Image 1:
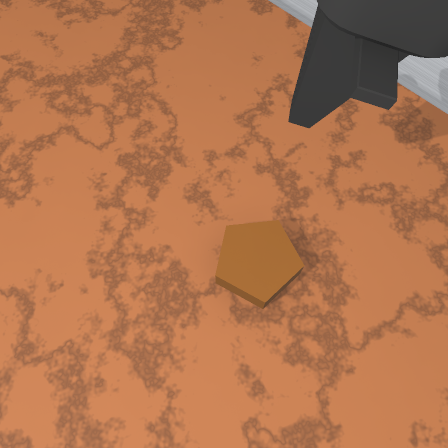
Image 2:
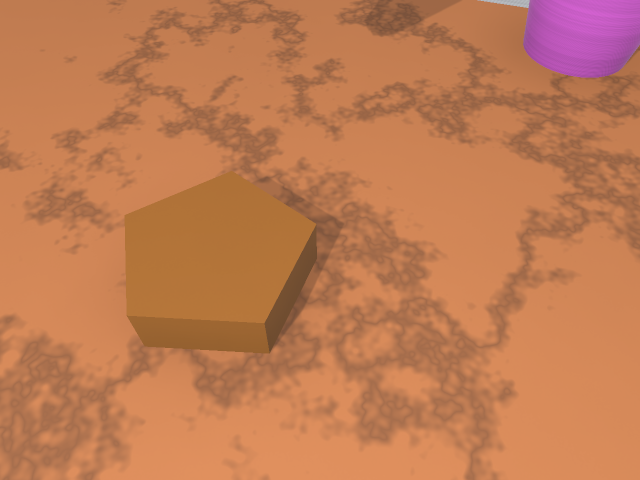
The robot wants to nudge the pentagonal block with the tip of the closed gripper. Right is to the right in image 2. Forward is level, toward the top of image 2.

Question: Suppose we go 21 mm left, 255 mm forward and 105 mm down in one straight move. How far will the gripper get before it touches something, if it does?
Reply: All the way
